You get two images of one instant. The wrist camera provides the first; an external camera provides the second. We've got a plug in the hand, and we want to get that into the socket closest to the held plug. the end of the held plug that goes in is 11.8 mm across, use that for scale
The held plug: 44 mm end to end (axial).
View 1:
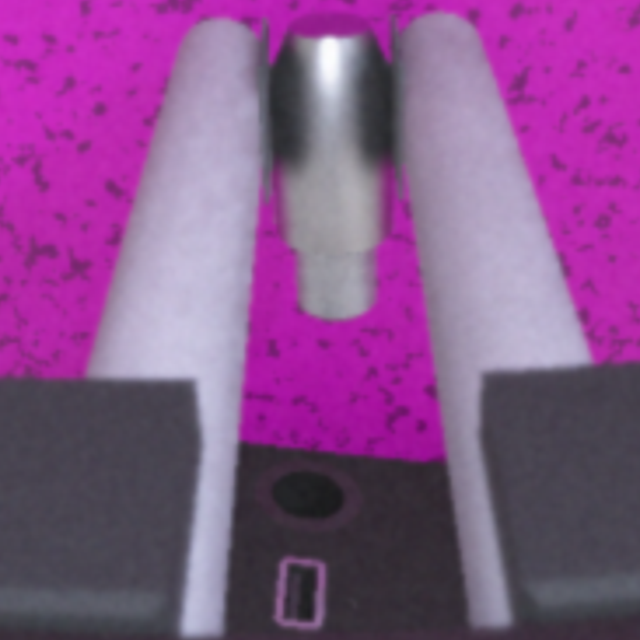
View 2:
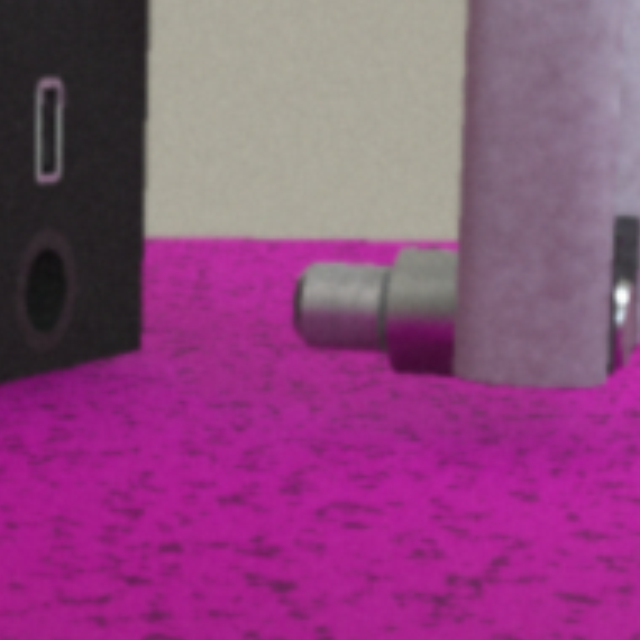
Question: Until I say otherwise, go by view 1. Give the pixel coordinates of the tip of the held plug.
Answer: [337, 306]

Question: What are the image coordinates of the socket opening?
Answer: [308, 495]

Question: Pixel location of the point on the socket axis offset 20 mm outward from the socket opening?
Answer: [322, 404]

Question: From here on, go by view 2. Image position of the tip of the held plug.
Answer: [300, 304]

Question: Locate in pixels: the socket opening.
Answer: [46, 290]

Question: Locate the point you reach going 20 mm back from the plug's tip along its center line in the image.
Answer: [444, 313]

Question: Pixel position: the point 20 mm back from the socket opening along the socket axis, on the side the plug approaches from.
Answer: [171, 300]

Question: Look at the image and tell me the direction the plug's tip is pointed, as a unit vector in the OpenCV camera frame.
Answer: [-0.94, -0.08, 0.33]

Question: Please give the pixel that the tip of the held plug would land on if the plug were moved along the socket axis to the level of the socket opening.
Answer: [46, 283]

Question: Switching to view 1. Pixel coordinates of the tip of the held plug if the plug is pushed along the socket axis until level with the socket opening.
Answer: [308, 498]

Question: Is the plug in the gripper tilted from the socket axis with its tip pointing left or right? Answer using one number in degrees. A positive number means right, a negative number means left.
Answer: 8

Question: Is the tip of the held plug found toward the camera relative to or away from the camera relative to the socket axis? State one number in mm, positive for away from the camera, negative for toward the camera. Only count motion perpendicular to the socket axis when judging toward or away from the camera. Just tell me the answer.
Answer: -0.9

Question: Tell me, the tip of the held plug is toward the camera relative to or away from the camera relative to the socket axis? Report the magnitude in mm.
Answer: Toward, 0.9 mm
